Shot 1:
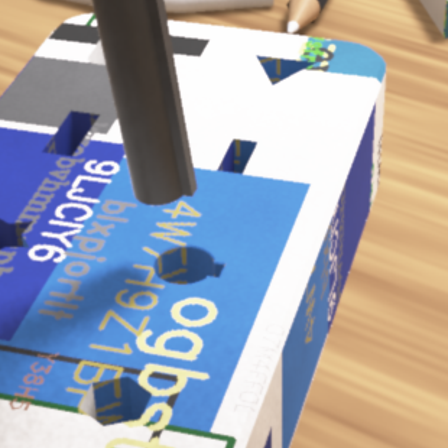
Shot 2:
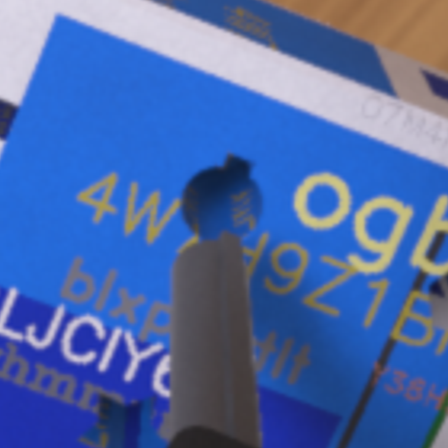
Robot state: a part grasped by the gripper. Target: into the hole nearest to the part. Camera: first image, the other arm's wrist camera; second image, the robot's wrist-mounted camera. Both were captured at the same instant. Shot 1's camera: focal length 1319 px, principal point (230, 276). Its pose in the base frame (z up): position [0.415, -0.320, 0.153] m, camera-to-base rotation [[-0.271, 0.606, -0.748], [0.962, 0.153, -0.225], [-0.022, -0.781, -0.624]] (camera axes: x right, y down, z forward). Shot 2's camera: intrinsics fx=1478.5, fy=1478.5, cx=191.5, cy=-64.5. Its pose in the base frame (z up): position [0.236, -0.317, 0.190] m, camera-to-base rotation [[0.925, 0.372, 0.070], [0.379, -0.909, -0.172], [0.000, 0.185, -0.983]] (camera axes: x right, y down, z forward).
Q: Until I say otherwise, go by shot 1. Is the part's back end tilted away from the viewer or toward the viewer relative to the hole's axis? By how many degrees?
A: Toward, 1°

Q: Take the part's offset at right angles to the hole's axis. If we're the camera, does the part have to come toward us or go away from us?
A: toward us

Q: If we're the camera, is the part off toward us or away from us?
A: away from us

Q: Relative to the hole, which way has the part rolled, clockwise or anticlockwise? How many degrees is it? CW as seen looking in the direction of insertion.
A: Clockwise, 4°

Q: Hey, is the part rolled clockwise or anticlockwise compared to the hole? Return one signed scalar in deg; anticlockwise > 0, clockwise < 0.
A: -4

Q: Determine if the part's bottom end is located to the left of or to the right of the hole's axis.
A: Left

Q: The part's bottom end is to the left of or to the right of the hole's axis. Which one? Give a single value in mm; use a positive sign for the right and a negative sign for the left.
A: -2.7

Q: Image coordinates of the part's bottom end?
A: (161, 189)

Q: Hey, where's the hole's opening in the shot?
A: (183, 264)

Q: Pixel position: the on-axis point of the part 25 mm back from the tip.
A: (131, 43)

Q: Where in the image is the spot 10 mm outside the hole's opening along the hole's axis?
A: (180, 211)

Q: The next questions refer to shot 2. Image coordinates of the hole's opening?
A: (222, 205)

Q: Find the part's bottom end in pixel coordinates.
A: (209, 273)

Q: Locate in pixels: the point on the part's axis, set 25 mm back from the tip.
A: (214, 412)

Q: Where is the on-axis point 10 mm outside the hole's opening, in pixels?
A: (224, 238)

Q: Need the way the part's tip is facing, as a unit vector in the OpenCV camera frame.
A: [-0.01, -0.29, 0.96]

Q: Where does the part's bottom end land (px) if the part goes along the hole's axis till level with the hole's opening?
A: (208, 227)

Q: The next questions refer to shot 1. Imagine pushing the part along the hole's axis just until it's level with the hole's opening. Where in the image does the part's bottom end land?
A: (165, 259)

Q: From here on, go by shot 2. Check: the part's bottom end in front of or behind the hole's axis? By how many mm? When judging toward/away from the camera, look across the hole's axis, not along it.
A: Behind, 2.6 mm

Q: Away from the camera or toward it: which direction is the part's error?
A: Away from the camera.
